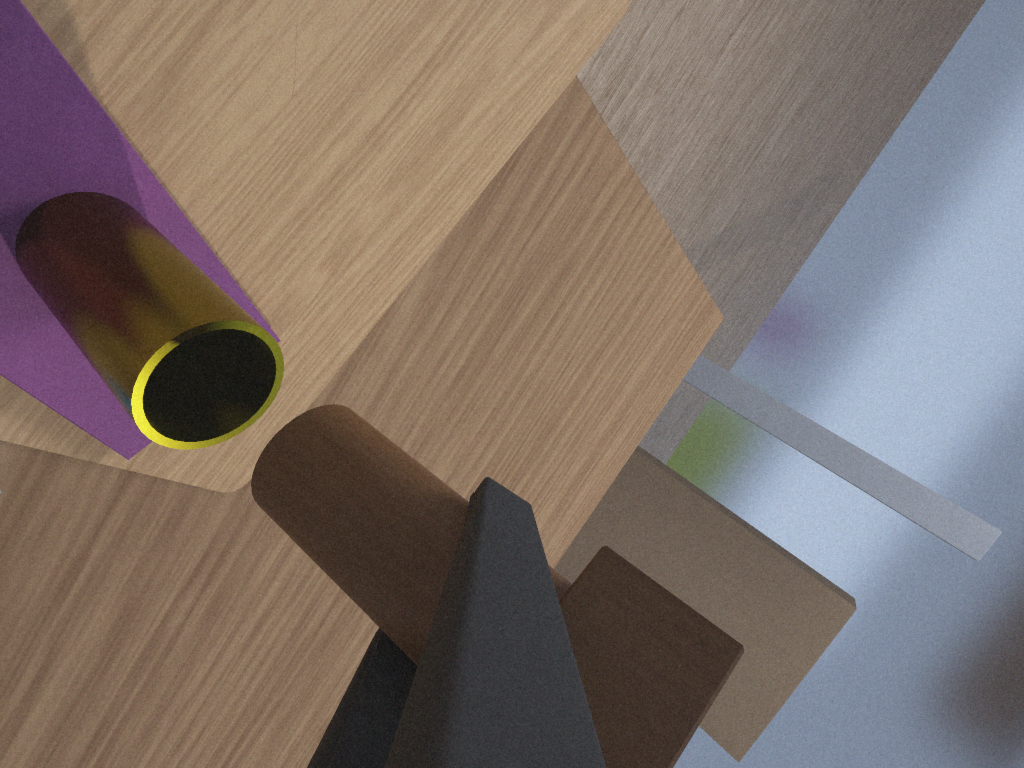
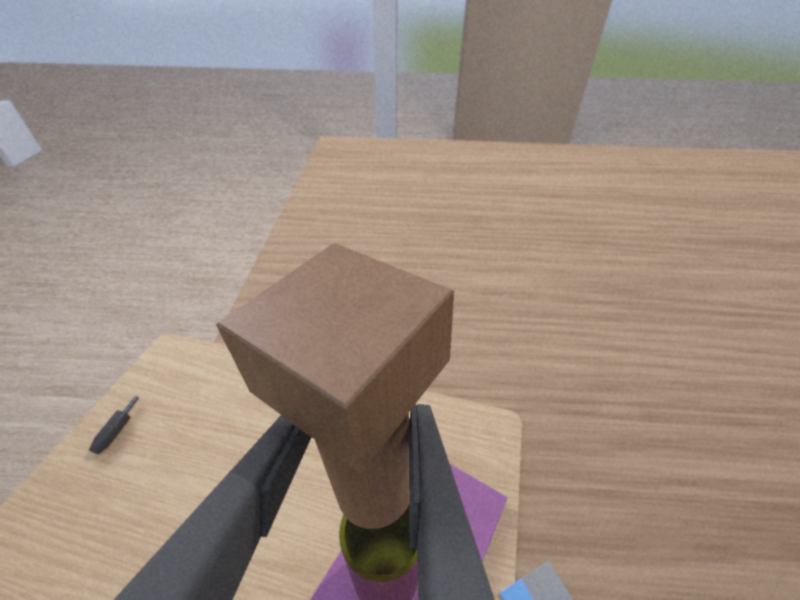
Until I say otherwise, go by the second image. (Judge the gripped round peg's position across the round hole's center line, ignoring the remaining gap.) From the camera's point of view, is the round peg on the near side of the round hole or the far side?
The far side.
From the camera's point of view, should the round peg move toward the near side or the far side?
Toward the near side.
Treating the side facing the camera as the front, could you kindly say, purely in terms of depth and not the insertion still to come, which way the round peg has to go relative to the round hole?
Toward the front
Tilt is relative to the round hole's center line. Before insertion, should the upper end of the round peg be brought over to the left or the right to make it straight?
right
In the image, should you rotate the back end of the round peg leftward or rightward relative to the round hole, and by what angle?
Rightward, 2.5°
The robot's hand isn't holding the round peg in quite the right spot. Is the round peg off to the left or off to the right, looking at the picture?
It's off to the left.
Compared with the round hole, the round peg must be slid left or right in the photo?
Right
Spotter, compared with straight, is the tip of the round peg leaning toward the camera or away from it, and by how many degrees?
Toward the camera, 2.8°
